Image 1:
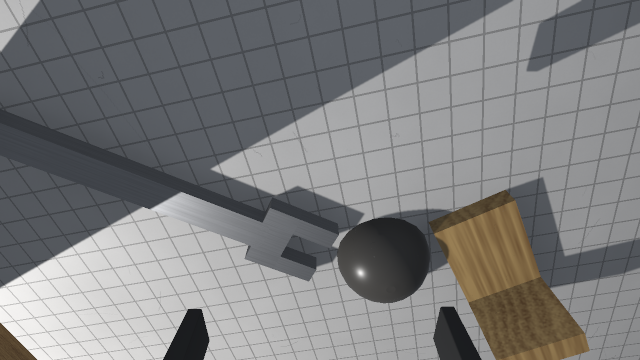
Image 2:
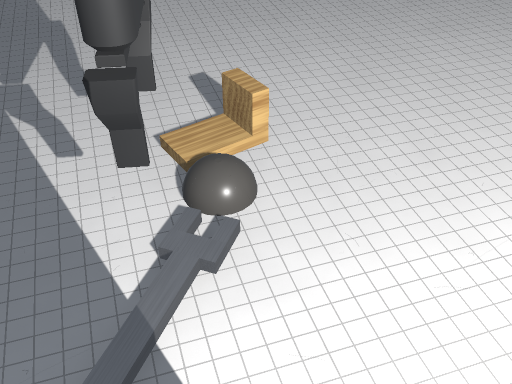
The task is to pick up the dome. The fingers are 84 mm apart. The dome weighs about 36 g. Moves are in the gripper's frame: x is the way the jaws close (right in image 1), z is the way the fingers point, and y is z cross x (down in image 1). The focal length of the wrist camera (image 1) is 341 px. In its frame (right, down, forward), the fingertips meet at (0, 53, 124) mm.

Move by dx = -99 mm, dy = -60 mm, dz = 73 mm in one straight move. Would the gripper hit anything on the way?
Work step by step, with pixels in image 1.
Path of the gripper's tip: (321, 324) to (107, 106)
Height above the table: 93 mm to 20 mm
Nothing is in the way.
Answer: No.
